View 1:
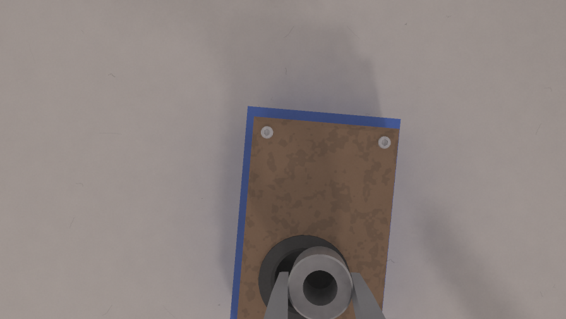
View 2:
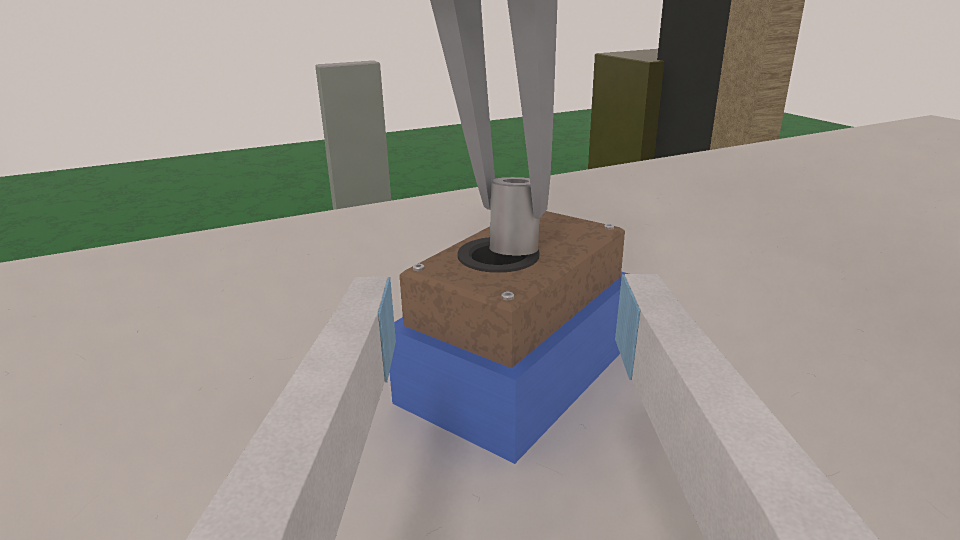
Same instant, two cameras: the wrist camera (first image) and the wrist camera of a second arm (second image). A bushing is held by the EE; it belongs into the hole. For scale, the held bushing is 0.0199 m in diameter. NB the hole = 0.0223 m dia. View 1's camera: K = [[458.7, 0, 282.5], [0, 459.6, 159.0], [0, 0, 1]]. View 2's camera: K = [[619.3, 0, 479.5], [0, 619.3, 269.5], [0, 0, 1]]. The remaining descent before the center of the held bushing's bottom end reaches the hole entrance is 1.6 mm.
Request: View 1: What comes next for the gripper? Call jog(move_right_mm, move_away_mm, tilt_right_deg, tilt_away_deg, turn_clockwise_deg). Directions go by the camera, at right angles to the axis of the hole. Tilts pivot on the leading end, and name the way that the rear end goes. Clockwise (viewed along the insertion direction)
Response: jog(-5.8, 2.6, 2, 8, 0)
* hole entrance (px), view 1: (304, 281)
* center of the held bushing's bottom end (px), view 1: (319, 274)
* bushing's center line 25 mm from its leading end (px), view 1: (320, 286)
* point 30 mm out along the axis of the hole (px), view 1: (306, 311)
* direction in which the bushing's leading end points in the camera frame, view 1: [0.07, 0.10, 0.99]
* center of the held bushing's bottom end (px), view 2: (513, 248)
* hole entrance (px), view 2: (498, 252)
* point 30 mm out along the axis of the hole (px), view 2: (498, 182)
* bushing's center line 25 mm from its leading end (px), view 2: (515, 188)
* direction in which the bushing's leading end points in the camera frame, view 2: [-0.02, 0.95, 0.30]
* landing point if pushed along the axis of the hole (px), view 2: (513, 252)
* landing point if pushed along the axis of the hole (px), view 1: (319, 272)
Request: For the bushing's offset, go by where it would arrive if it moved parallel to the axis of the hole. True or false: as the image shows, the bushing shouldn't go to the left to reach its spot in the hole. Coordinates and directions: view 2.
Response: False
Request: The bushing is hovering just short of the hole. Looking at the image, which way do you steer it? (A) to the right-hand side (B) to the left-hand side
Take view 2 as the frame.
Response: B
